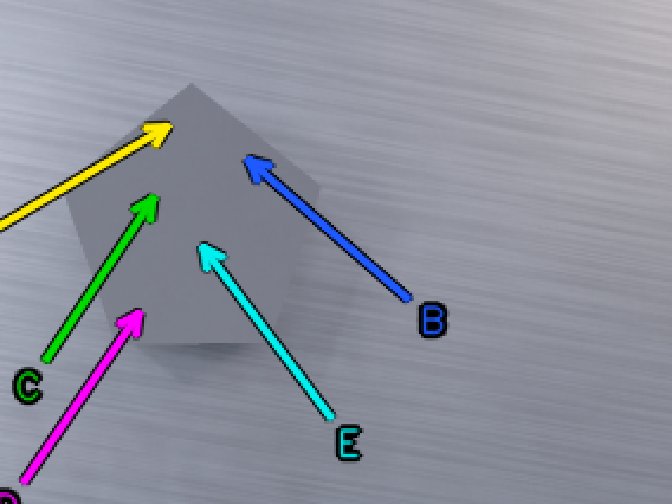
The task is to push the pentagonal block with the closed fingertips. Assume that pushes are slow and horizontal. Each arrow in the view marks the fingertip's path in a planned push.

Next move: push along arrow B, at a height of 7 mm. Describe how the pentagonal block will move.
It slides, and turns counterclockwise by about 40° (seen from above).
